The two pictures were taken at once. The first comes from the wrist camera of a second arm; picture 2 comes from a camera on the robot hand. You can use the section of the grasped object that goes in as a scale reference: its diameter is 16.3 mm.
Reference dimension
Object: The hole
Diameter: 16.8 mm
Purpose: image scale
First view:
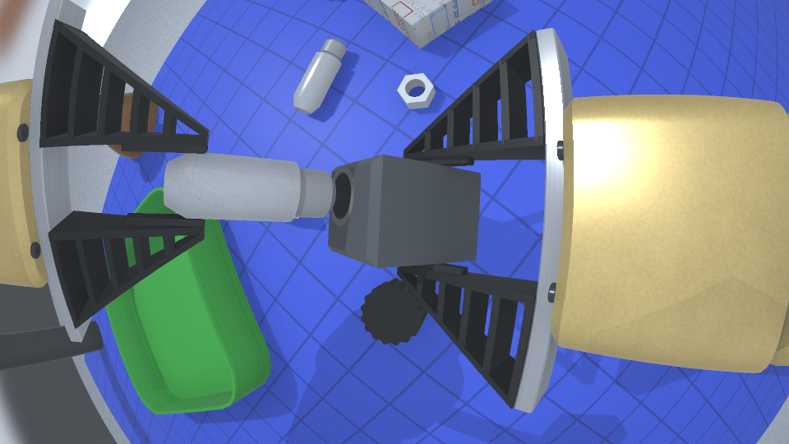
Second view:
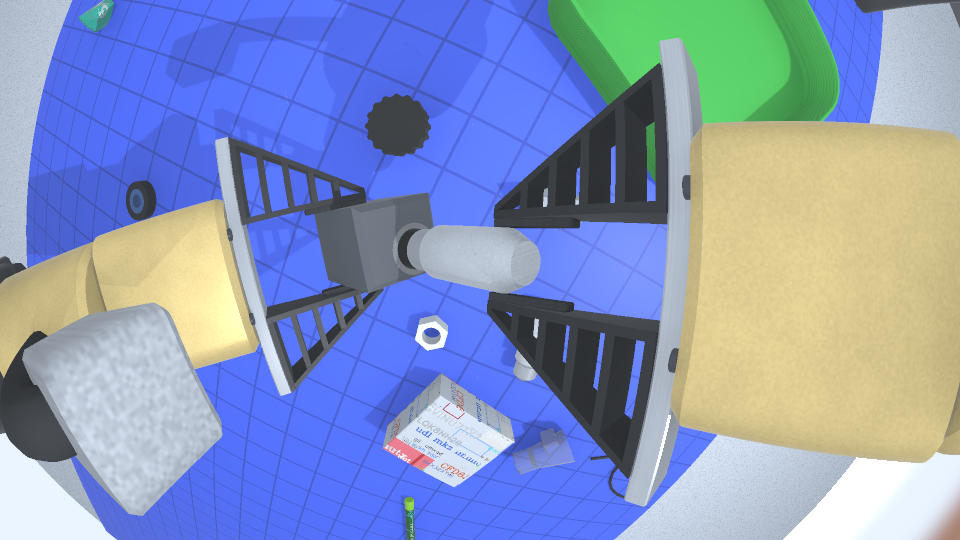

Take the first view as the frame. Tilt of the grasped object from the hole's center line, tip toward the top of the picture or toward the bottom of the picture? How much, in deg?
1 degree down
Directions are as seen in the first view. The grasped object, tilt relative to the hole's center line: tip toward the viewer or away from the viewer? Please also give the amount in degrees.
3 degrees away
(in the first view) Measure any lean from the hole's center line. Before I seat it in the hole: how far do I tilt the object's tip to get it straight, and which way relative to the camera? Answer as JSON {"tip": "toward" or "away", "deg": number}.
{"tip": "toward", "deg": 3}
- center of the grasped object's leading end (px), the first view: (329, 194)
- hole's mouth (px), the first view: (340, 195)
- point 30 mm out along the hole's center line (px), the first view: (256, 190)
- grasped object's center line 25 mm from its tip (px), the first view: (258, 189)
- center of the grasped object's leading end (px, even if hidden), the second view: (421, 249)
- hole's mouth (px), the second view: (414, 248)
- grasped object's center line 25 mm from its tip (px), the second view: (460, 254)
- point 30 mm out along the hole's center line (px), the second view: (464, 252)
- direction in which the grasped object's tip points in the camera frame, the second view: [-0.66, -0.12, 0.74]
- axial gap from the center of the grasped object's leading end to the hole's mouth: 5 mm
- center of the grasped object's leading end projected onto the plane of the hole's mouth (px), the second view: (415, 248)
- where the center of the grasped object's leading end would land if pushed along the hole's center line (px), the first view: (340, 195)
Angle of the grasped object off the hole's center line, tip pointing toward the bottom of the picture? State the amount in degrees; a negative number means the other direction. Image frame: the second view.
-1
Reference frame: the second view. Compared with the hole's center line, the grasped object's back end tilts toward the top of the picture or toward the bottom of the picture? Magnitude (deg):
1 degree down
